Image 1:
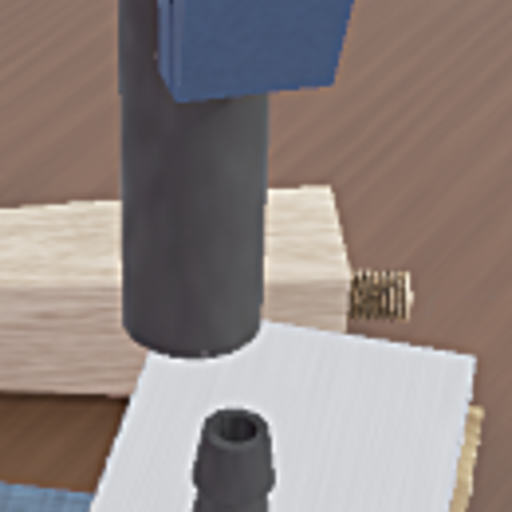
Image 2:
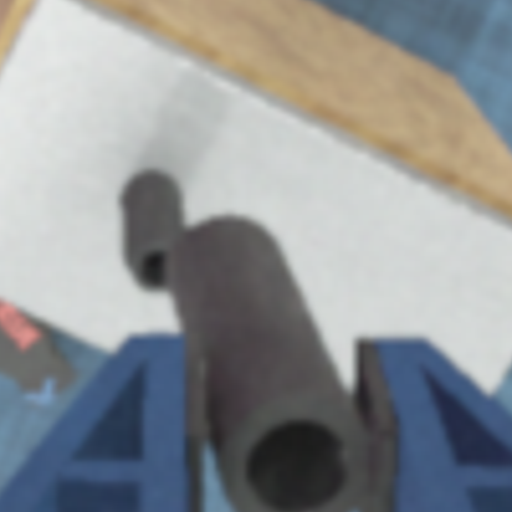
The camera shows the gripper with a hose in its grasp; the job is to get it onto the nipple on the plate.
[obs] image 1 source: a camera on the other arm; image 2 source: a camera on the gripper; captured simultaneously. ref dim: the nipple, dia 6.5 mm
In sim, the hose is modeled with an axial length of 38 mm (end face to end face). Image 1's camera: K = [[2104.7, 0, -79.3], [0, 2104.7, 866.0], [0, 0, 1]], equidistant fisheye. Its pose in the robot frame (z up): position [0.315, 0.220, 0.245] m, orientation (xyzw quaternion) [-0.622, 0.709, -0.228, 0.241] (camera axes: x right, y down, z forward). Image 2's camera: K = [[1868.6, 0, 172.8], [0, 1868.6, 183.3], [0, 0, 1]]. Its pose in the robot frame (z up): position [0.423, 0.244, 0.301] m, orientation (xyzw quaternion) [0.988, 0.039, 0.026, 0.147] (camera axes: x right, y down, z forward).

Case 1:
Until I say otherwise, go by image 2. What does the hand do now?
Tilt the hose's tail end 3° left, pivoting on its leading end. Move the hose 6 mm left and 1 mm farther from the camera. Then slide it straight on.
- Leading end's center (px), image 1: x=191, y=322
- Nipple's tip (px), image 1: x=236, y=428
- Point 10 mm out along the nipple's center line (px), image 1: x=242, y=320
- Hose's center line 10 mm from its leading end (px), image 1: x=193, y=206
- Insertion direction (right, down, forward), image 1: [0.06, 0.62, 0.78]
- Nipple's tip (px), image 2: x=157, y=268
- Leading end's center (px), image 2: x=225, y=270
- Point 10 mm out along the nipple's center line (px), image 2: x=161, y=308
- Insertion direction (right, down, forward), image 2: [-0.04, -0.29, 0.96]
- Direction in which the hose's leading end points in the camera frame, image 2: [-0.10, -0.29, 0.95]
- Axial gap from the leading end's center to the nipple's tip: 6 mm
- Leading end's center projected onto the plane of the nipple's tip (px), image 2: x=220, y=246
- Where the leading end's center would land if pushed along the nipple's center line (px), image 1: x=189, y=387
